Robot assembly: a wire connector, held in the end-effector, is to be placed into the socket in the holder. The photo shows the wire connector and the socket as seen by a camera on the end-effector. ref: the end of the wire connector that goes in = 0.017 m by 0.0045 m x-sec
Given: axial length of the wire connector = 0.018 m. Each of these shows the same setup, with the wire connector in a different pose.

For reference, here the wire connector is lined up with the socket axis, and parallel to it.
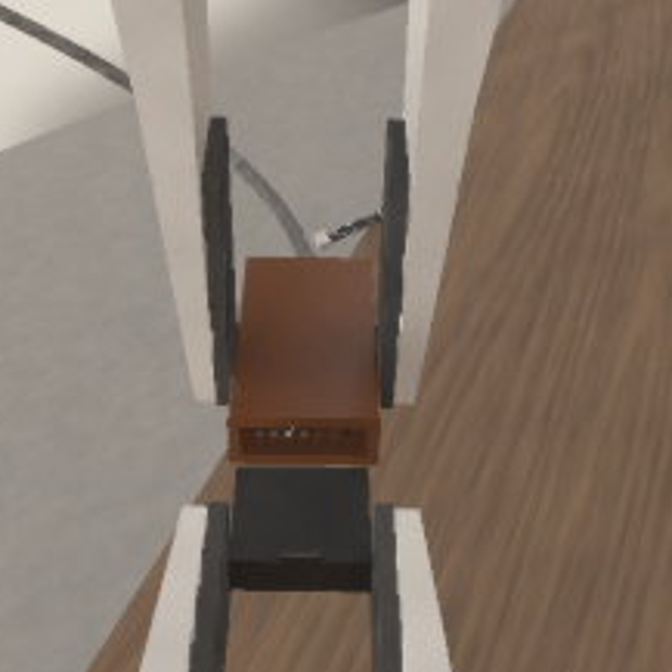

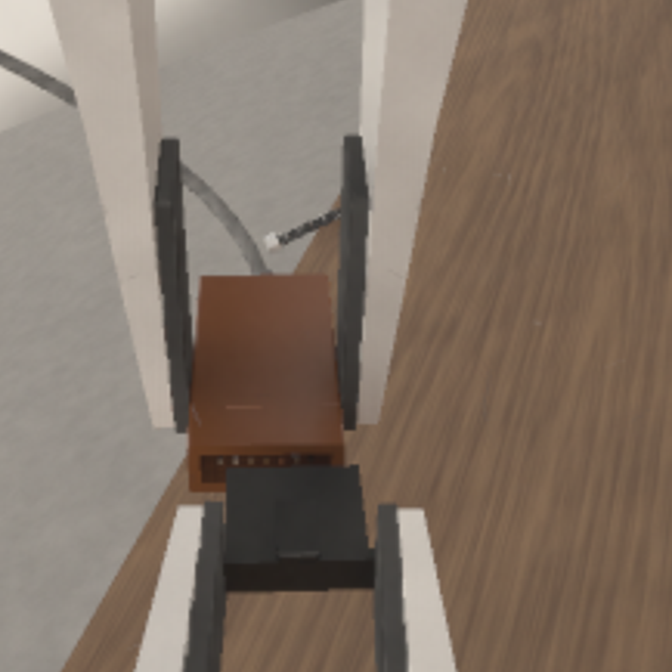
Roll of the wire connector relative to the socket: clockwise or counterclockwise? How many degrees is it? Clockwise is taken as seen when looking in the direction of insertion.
0°
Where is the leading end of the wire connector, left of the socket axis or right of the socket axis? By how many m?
Right, 0.0034 m
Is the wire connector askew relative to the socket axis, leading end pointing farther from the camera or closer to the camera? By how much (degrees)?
0°
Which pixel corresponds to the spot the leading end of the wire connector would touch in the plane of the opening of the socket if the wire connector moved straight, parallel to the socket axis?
(292, 467)
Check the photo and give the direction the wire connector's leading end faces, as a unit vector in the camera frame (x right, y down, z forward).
[-0.04, -0.59, 0.80]

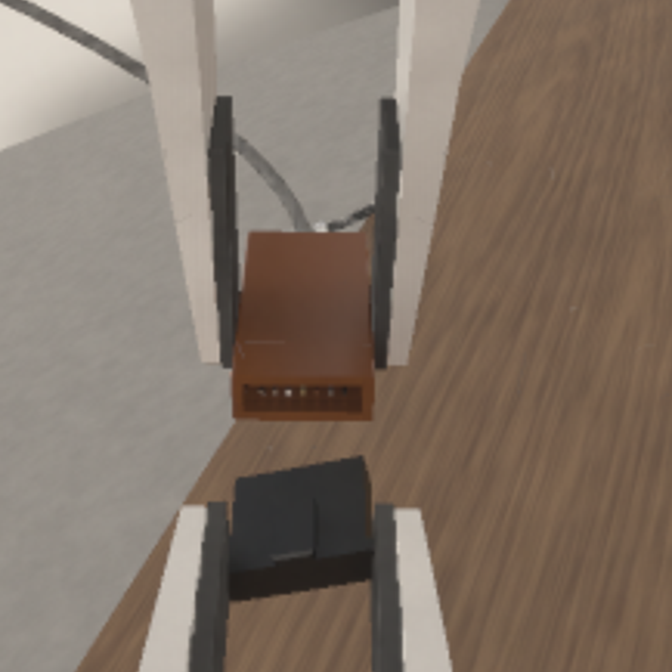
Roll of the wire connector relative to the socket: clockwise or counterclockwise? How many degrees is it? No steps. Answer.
Counterclockwise, 14°
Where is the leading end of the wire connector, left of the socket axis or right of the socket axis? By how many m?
Right, 0.0003 m
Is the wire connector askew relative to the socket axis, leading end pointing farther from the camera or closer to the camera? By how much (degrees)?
0°
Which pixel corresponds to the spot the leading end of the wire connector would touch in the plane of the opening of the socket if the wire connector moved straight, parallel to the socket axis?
(305, 387)
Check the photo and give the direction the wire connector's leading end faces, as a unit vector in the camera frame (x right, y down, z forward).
[0.02, -0.60, 0.80]

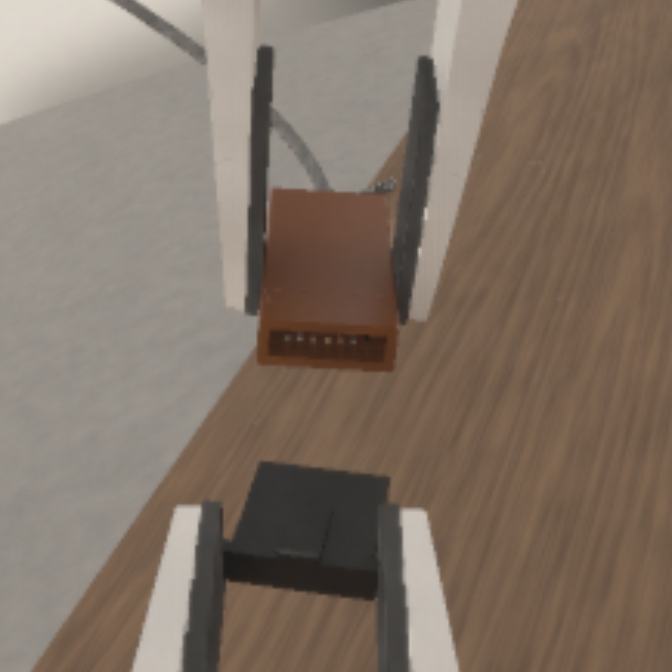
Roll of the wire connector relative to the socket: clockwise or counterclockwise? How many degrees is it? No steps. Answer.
Counterclockwise, 3°
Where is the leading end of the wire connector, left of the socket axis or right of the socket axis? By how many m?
Left, 0.0003 m
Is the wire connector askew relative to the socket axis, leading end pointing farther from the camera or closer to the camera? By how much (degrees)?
Farther, 1°
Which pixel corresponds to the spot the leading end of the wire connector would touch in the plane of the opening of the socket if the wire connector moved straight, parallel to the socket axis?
(325, 358)
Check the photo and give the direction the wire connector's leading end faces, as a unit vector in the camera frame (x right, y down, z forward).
[0.19, -0.58, 0.80]

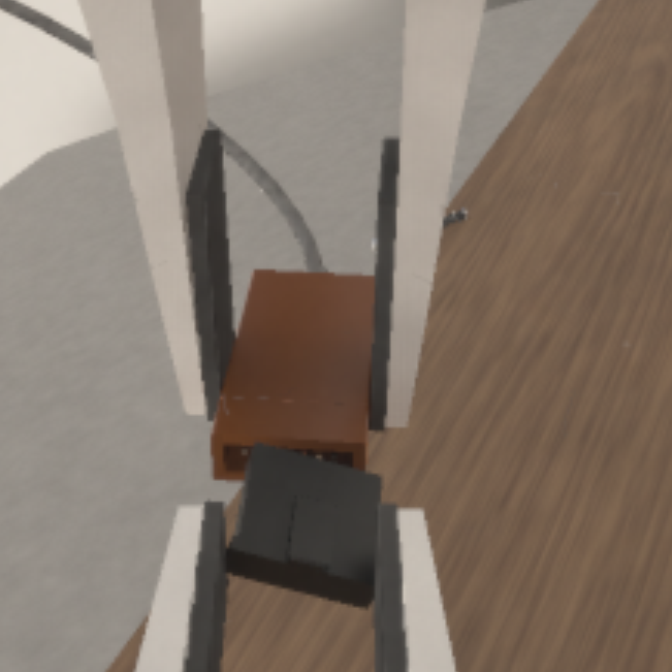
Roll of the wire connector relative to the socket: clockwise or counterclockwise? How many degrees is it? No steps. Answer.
Clockwise, 17°
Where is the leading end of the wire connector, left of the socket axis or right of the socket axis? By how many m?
Right, 0.0036 m
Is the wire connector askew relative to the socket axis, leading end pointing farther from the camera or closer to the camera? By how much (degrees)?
Closer, 8°
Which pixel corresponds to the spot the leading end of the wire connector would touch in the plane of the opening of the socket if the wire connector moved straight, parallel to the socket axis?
(317, 449)
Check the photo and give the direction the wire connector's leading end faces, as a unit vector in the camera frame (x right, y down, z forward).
[0.10, -0.69, 0.71]

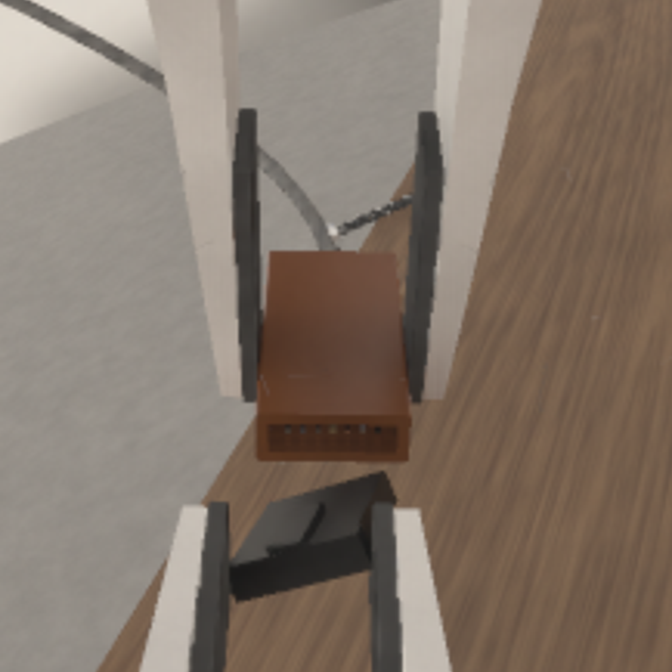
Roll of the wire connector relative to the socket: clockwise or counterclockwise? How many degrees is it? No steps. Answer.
Counterclockwise, 27°
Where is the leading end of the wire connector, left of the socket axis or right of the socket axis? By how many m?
0.0000 m
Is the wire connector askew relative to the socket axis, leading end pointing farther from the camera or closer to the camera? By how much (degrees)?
Farther, 14°
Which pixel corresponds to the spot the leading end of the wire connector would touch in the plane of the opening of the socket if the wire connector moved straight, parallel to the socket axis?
(332, 465)
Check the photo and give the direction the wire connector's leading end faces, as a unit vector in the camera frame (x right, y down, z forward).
[0.27, -0.38, 0.89]

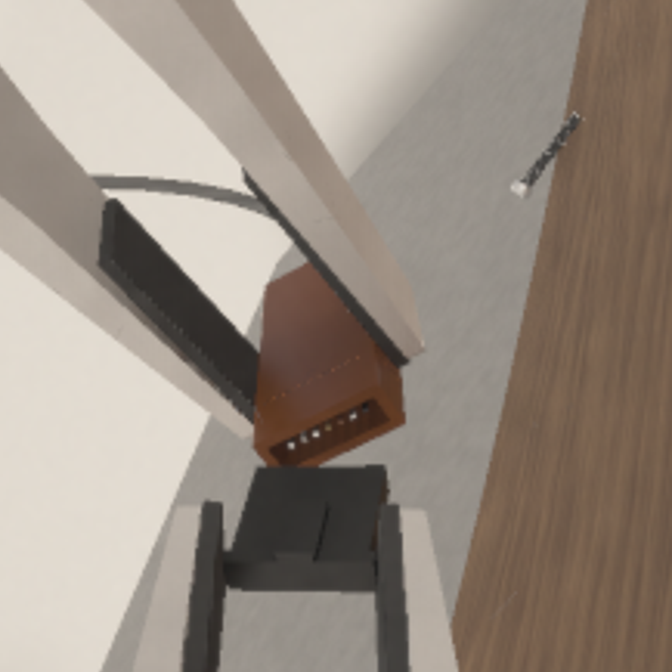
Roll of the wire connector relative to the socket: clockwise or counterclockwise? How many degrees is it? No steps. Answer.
Clockwise, 23°
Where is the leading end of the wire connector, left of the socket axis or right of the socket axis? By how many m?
Left, 0.0007 m
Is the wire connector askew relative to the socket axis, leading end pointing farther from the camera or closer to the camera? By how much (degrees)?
Closer, 1°
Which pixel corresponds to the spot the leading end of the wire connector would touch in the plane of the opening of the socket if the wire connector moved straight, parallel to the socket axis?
(323, 421)
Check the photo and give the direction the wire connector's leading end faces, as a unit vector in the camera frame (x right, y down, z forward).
[0.17, -0.60, 0.78]

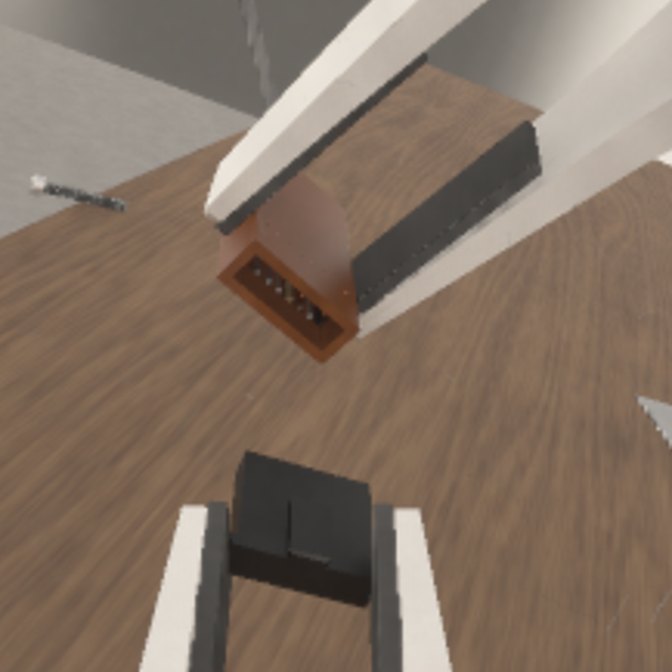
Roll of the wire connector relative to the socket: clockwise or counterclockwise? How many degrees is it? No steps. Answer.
Counterclockwise, 25°
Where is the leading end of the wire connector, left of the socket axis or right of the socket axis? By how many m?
Right, 0.0010 m
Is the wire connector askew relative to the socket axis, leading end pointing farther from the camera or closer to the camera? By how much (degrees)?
Closer, 4°
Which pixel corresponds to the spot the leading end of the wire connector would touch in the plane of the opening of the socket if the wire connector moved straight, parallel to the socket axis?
(299, 390)
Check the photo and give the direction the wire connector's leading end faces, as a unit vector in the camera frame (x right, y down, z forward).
[0.02, -0.60, 0.80]
